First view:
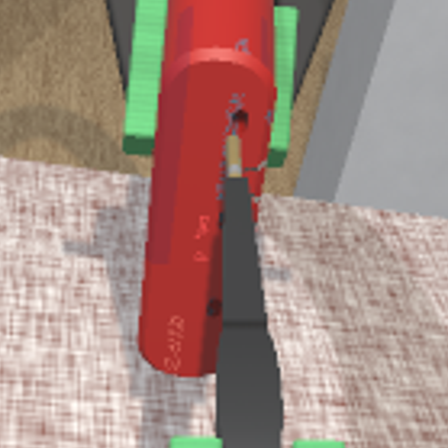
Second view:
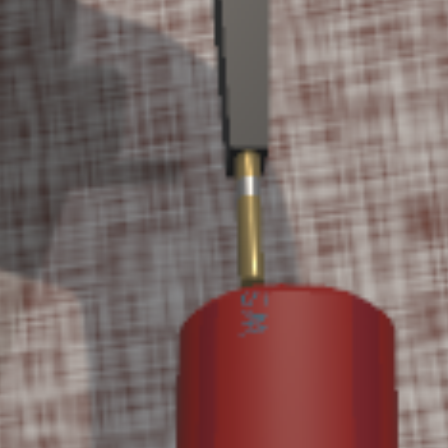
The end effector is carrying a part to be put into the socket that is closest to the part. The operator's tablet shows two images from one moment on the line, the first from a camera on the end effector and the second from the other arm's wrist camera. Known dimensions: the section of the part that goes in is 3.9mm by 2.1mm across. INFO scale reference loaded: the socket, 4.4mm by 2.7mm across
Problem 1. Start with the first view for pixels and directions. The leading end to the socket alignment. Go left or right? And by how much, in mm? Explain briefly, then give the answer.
Leading end at (232, 145), socket at (239, 122)
Gap along the axis ≈ 5.8 mm
Pushed straight in, it lands at (233, 125)
Its miss has a component of 6.6 px left
Scale that way ≈ 6.22 px/mm
Offset = 6.6 / 6.22 = 1.1 mm
Answer: right, 1.1 mm
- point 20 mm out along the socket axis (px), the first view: (238, 193)
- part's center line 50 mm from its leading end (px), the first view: (244, 358)
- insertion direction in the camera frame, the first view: [0.06, -0.68, 0.73]
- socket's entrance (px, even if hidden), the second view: (240, 341)
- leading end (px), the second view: (251, 286)
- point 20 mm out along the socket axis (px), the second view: (242, 146)
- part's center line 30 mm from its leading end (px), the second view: (241, 6)
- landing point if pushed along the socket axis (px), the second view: (251, 345)
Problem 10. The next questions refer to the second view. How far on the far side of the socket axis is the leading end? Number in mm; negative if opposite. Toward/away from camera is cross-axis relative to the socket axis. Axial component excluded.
0.7
